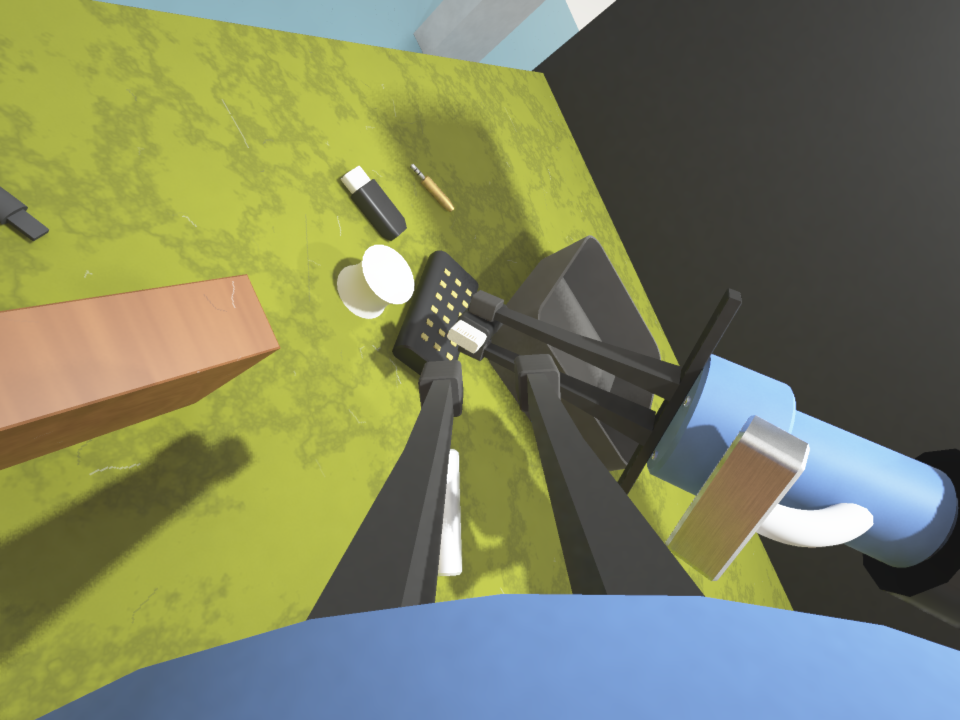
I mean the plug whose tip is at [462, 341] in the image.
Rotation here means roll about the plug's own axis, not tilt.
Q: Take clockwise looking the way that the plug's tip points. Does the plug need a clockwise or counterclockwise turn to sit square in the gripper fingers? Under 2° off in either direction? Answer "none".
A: clockwise
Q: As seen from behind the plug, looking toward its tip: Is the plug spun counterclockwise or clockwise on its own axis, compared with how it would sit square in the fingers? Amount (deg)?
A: 8.6° counterclockwise
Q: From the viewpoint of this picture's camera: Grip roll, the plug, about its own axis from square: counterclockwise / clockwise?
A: clockwise
